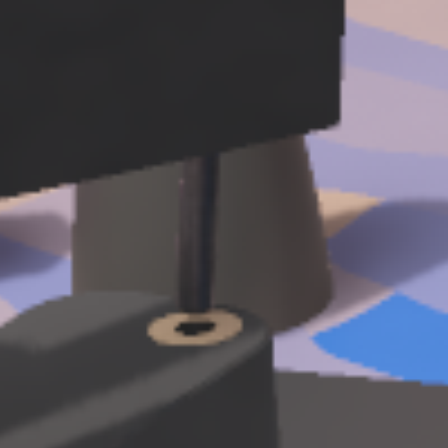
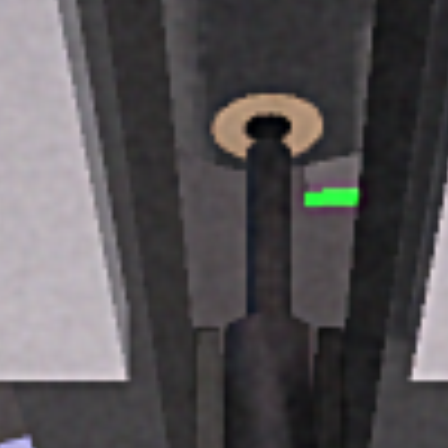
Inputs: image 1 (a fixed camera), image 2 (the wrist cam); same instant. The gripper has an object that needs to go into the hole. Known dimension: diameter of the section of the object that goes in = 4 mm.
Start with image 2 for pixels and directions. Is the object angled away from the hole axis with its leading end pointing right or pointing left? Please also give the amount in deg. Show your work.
Leading end at (268, 144)
20 mm back along its center line: (268, 353)
If it were straight, that would be at (279, 341)
The difference has a component of 11.8 px left
At about 11.85 px/mm, that's 11.8 / 11.85 = 1.0 mm
Its rear end leans asin(1.0 / 20) = 3° that way, so its leading end points right
Answer: Right, 3 degrees
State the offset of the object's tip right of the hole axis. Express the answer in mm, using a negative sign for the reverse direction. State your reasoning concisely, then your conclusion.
Leading end at (268, 144), hole at (267, 127)
Gap along the axis ≈ 1.8 mm
Pushed straight in, it lands at (267, 127)
Its miss has a component of 0.0 px left
Scale that way ≈ 11.27 px/mm
Offset = 0.0 / 11.27 = 0.0 mm
Answer: 0.0
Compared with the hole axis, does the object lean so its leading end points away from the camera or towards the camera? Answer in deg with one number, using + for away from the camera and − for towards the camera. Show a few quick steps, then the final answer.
Leading end at (268, 144)
20 mm back along its center line: (268, 353)
If it were straight, that would be at (279, 341)
The difference has a component of 12.8 px away from the camera
At about 5.89 px/mm, that's 12.8 / 5.89 = 2.2 mm
Its rear end leans asin(2.2 / 20) = 6° that way, so its leading end points towards the camera
Answer: -6
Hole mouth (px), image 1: (195, 328)
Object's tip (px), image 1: (194, 311)
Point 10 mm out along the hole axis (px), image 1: (188, 236)
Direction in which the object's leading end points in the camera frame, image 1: [-0.03, 0.97, 0.26]
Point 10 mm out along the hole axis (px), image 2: (273, 222)
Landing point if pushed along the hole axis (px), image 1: (195, 327)
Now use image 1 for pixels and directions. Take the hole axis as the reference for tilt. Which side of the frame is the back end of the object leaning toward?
Right
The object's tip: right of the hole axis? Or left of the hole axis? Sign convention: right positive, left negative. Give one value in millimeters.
0.0
